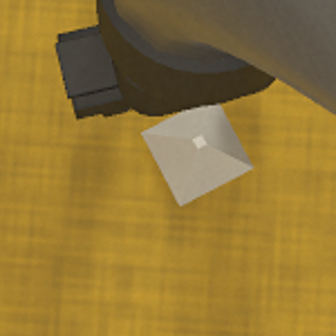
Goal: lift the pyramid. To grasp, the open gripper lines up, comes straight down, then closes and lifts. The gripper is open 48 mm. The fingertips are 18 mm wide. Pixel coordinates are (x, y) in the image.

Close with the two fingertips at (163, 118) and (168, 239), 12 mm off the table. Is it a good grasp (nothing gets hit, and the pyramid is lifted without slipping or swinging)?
No
